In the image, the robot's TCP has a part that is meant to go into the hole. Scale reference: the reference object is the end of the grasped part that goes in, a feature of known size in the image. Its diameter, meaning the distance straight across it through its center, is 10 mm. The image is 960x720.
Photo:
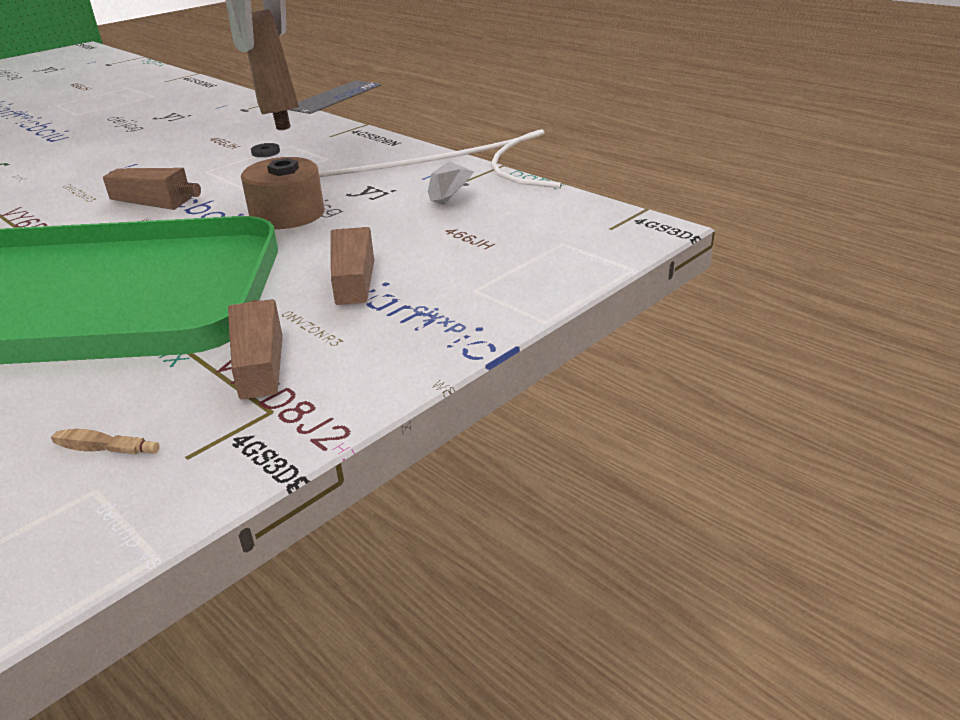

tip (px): (283, 127)
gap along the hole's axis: 24 mm
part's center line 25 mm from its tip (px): (274, 89)
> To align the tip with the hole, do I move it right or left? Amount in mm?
left, 5 mm
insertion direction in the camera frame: [0.04, 0.83, 0.56]
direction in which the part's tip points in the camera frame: [0.08, 0.77, 0.63]
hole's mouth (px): (282, 163)
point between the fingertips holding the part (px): (261, 42)
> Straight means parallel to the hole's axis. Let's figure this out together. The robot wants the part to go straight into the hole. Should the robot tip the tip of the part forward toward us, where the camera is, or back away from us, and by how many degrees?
Forward toward us, 4.6 degrees.
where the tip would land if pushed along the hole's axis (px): (289, 163)
